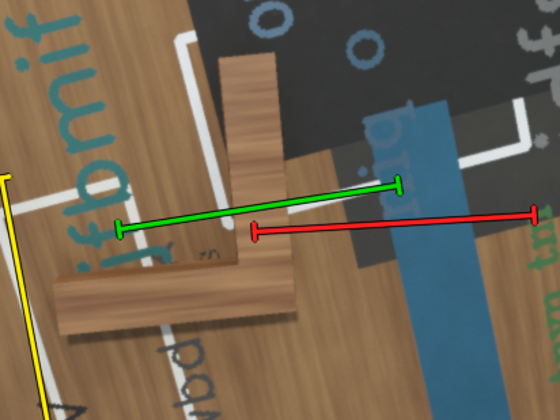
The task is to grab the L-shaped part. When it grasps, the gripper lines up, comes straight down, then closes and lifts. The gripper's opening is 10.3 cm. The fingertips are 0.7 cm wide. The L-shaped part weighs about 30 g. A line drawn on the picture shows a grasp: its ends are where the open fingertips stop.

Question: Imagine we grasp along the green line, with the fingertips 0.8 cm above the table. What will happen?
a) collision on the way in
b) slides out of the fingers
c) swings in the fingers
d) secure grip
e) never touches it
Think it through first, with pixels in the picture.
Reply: Open fingertips: [118, 229] and [398, 185]
Way in: clear.
The fingers overlap it by 0.9 cm from their tips.
Width at the pads: 1.9 cm
Once gripped, the pads press on it head-on.
Weight: about 30 g
Center of mass: [211, 233], 1.9 cm horizontally from the middle of where it's gripped
The pads can hold that.
Answer: d
